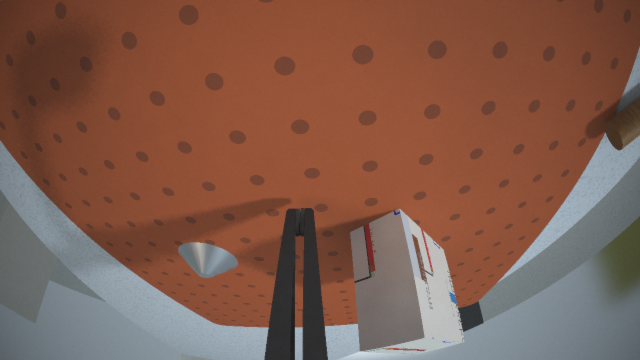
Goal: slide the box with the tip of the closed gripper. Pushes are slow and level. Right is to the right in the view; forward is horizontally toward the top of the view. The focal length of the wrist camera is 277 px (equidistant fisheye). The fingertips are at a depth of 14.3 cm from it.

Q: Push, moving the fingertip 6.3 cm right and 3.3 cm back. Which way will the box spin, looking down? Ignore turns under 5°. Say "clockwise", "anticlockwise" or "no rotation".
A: clockwise
